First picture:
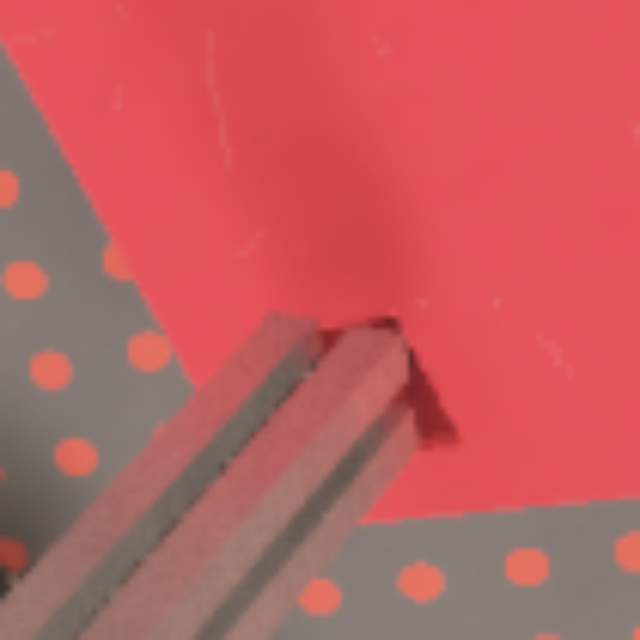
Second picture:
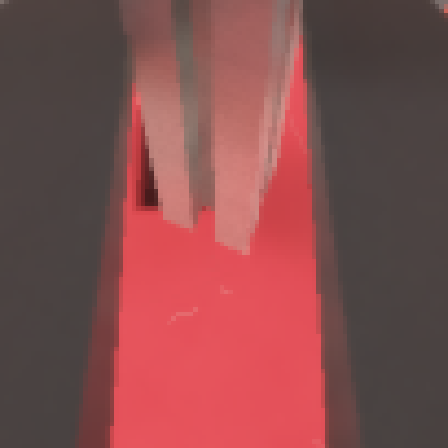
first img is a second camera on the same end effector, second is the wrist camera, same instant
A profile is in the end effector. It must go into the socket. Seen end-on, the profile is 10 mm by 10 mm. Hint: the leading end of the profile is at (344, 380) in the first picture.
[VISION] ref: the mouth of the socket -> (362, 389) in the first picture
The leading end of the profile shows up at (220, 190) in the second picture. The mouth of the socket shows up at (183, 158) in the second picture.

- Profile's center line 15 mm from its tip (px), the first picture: (238, 502)
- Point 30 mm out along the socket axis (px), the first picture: (153, 634)
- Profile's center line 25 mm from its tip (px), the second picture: (220, 152)
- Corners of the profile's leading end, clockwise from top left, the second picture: (195, 128), (277, 162), (246, 254), (163, 218)
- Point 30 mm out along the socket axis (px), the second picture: (178, 108)
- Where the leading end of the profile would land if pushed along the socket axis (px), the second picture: (220, 198)
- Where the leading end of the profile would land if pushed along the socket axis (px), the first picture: (385, 332)

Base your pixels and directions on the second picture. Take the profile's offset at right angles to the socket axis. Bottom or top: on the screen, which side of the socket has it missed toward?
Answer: bottom

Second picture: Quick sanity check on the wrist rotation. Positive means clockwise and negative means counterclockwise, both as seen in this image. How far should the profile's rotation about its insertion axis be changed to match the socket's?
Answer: -21°

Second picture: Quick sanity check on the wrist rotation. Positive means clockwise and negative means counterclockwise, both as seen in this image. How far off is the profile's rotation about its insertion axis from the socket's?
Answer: 21°

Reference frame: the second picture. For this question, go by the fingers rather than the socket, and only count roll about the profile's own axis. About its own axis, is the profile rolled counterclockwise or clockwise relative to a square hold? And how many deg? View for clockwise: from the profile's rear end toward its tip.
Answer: 21° clockwise
